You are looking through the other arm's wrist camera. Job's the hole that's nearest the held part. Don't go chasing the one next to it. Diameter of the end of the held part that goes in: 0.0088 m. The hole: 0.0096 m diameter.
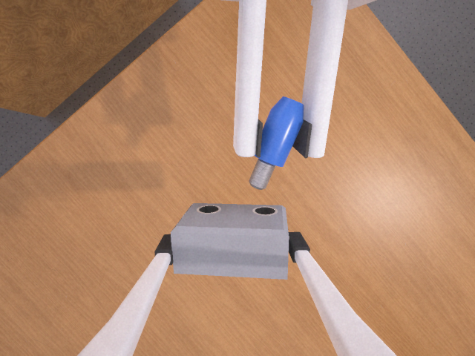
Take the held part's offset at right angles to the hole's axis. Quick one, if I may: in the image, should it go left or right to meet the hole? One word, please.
right

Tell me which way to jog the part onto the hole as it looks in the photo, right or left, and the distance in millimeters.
Right, 4.3 millimeters

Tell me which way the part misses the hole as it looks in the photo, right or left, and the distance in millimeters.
Left, 4.3 millimeters

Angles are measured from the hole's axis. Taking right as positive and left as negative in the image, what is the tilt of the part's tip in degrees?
-22°
